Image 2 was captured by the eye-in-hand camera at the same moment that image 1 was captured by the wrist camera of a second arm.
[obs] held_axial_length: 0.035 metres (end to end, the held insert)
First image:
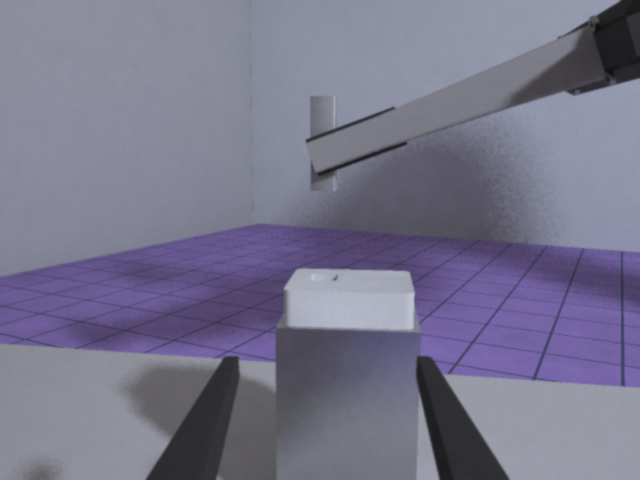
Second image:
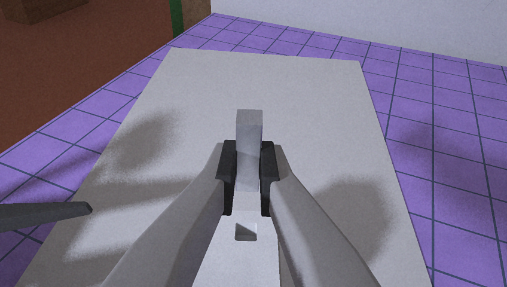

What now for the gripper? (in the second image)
It's lined up and straight, so slide it straight in.

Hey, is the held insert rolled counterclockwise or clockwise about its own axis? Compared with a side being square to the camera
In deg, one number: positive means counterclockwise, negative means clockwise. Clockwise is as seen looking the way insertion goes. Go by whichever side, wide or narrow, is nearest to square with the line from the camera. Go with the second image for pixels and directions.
0
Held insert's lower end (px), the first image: x=323, y=190
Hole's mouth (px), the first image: x=323, y=277
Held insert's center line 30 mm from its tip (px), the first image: x=324, y=109
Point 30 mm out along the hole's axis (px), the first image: x=324, y=200
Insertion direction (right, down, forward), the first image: [-0.01, 0.99, 0.15]
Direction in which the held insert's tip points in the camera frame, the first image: [0.00, 0.99, 0.15]
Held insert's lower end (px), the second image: x=247, y=183
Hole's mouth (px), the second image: x=246, y=231
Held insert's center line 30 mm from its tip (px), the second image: x=249, y=127
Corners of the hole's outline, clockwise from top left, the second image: x=235, y=222, x=257, y=222, x=257, y=241, x=234, y=240
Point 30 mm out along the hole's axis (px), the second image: x=247, y=190
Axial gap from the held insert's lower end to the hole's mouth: 34.1 mm
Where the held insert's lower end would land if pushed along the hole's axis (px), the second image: x=245, y=231
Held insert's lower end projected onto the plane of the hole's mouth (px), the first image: x=323, y=277
